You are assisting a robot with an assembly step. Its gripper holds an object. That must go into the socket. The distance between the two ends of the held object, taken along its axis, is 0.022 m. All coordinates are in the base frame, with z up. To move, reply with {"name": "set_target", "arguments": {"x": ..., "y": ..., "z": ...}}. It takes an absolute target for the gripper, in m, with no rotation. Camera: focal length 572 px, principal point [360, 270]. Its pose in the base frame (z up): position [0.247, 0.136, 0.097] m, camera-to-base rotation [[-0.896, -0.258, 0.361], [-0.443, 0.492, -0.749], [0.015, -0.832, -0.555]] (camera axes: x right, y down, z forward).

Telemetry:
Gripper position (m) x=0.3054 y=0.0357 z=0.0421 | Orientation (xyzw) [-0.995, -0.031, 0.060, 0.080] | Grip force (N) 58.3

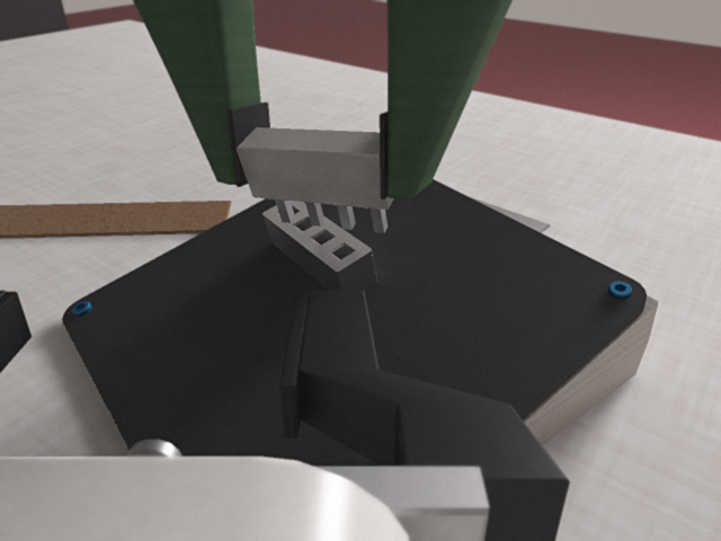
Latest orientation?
[-0.995, -0.031, 0.060, 0.080]
